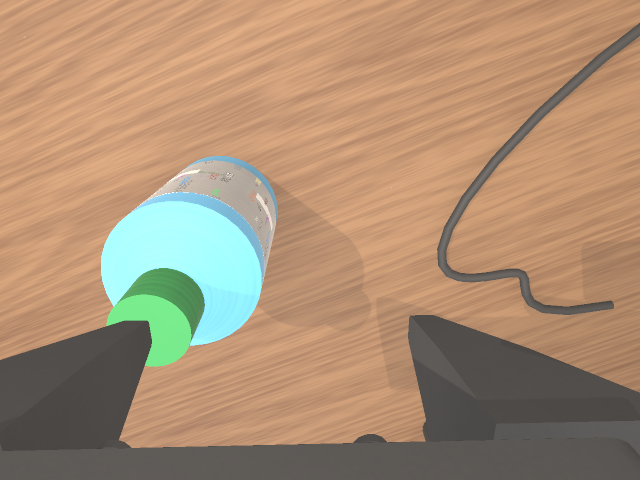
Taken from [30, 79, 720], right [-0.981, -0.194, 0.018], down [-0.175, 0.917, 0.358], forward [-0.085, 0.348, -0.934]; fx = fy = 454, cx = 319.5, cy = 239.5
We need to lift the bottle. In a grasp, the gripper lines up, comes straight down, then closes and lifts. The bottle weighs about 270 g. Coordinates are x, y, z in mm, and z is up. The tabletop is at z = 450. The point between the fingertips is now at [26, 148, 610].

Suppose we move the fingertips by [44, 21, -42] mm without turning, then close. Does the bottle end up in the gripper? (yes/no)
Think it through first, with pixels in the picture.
Open fingertips: [63, 297] and [257, 294]
Their height above the table: 118 mm
Way in: clear.
The fingers overlap it by 20 mm from their tips.
Width at the pads: 27 mm
Once gripped, the pads press on it head-on.
Weight: about 270 g
Center of mass: [203, 242], 3 mm horizontally from the middle of where it's gripped
The pads can hold that.
Answer: yes

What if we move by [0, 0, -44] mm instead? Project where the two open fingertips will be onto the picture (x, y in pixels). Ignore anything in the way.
[190, 266] and [384, 262]

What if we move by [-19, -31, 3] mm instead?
[232, 244] and [516, 239]

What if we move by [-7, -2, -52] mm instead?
[214, 255] and [401, 252]
